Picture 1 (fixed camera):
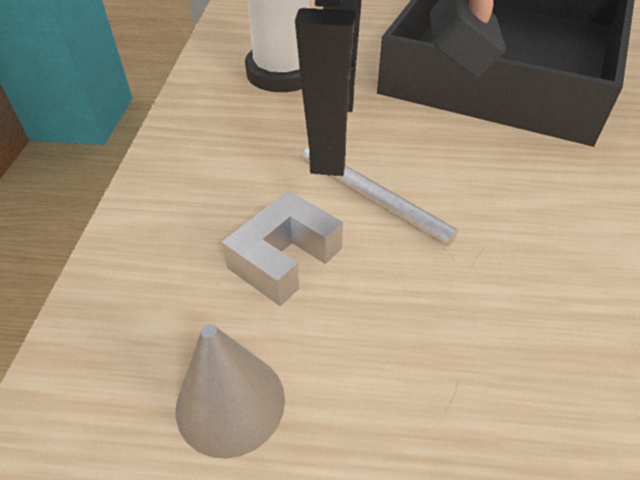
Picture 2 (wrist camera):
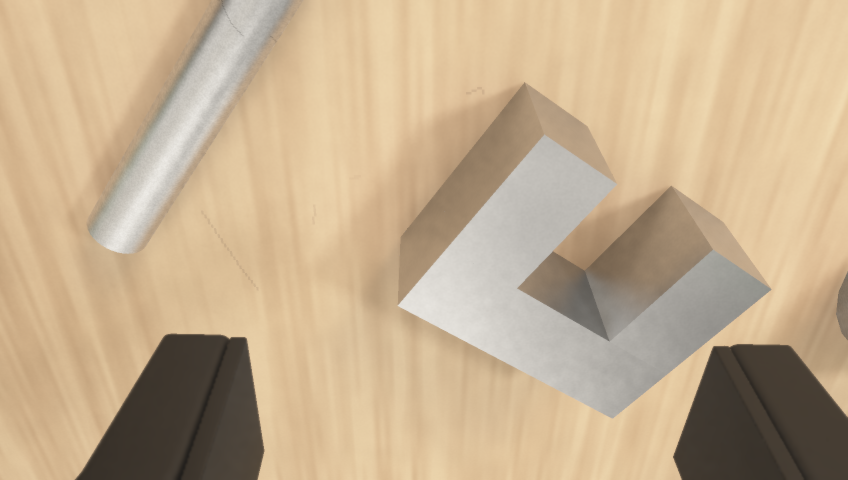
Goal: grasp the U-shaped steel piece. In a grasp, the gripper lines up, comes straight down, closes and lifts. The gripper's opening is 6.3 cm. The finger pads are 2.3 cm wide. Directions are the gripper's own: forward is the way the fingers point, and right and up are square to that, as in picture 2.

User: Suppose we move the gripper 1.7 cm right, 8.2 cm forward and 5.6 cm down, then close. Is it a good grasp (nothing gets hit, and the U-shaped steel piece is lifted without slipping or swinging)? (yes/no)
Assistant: no

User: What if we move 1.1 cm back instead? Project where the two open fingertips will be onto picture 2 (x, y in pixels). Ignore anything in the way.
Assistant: (240, 458) and (718, 465)

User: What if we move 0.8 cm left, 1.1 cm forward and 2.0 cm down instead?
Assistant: (238, 427) and (597, 432)

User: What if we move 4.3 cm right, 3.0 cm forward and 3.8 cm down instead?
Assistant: (505, 418) and (796, 423)

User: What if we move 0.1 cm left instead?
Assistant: (246, 396) and (680, 403)

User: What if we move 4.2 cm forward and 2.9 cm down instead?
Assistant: (309, 345) and (594, 351)
